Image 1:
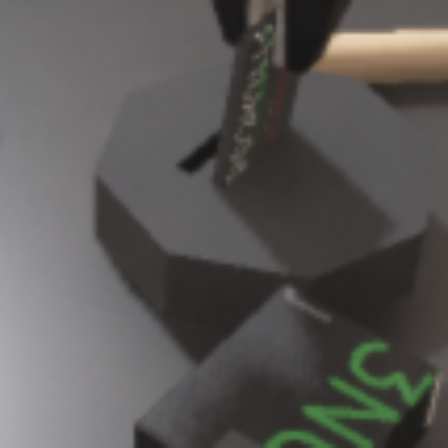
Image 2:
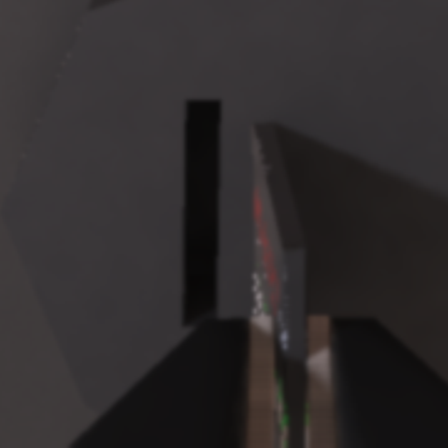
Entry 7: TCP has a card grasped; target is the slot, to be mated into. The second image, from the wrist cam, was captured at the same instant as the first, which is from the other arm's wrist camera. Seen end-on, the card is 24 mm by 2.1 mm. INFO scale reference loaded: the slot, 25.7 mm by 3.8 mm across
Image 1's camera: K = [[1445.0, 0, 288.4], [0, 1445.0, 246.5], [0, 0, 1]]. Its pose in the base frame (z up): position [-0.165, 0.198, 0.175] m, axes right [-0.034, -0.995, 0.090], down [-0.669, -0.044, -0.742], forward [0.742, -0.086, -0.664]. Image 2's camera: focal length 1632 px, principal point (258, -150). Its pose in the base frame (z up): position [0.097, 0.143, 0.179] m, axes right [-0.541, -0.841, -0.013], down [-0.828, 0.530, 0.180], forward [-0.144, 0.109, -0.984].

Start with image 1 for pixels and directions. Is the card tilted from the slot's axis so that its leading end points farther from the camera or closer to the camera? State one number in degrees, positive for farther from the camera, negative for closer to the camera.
3
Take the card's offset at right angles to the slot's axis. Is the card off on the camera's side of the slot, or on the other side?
the camera's side
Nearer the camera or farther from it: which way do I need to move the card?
Farther from it.
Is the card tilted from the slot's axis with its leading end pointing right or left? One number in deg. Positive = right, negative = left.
-5
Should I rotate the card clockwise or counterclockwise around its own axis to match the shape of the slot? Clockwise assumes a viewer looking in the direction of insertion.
clockwise
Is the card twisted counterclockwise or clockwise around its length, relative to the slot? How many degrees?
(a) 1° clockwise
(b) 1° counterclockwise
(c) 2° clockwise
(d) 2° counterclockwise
d
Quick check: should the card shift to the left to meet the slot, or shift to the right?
It should shift to the left.
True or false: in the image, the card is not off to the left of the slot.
True
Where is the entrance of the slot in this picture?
(224, 135)
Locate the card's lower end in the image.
(251, 152)
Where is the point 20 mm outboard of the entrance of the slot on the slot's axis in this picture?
(231, 43)
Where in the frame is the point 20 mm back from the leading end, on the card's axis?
(270, 64)
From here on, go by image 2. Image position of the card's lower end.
(264, 229)
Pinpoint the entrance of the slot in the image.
(201, 215)
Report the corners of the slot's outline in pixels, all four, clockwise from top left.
(185, 99), (221, 100), (217, 327), (181, 326)
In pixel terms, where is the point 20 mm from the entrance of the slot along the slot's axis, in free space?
(191, 299)
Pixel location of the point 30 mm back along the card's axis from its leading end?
(293, 367)
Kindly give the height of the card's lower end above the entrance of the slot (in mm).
0.3 mm
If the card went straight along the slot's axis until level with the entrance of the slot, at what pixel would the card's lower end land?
(264, 228)
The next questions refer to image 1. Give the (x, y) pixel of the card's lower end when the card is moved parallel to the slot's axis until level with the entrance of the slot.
(251, 154)
